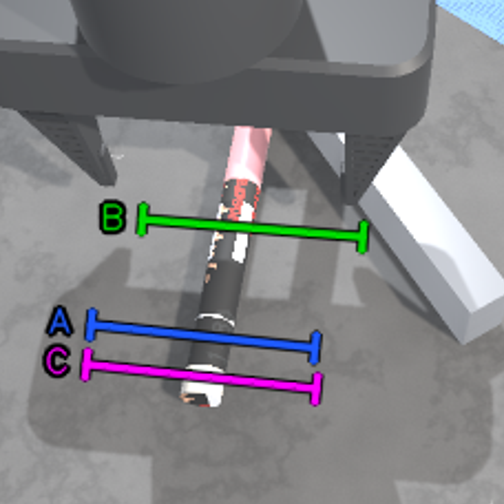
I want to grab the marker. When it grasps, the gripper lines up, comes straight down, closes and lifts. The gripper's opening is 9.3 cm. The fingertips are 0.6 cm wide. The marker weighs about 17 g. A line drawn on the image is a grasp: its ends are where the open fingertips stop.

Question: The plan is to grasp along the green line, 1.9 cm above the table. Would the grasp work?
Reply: No
